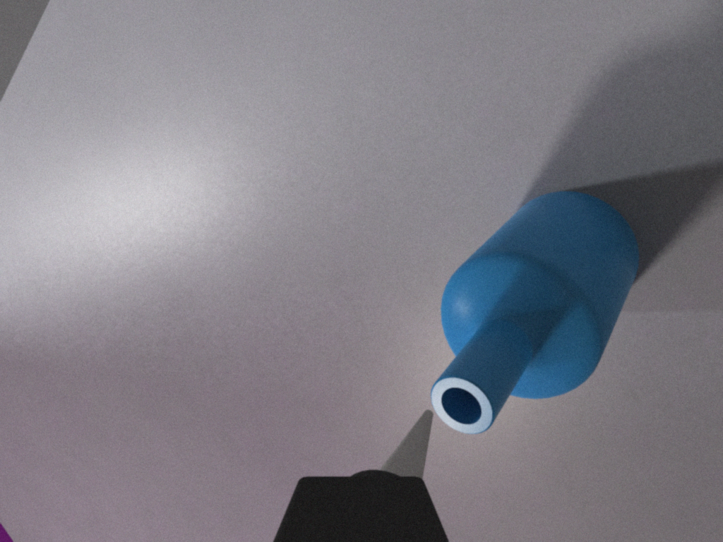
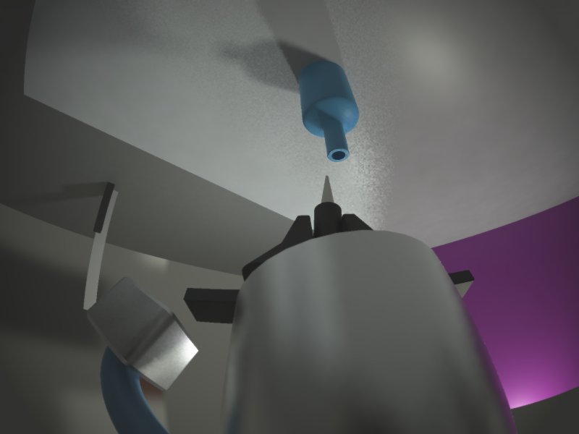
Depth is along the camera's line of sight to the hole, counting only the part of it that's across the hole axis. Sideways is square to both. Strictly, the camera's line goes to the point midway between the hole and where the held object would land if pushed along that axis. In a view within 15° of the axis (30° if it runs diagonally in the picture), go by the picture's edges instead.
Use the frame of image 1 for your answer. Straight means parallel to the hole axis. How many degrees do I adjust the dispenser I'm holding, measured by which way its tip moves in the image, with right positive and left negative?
8°
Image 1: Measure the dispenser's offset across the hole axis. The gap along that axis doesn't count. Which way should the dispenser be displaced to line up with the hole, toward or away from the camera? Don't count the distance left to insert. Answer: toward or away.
away
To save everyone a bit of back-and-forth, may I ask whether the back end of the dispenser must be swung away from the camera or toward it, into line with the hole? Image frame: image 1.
Away
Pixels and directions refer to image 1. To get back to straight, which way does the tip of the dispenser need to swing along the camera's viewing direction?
Toward the camera
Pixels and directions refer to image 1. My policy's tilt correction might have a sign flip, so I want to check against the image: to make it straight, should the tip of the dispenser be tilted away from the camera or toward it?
The tip should be tilted toward the camera.
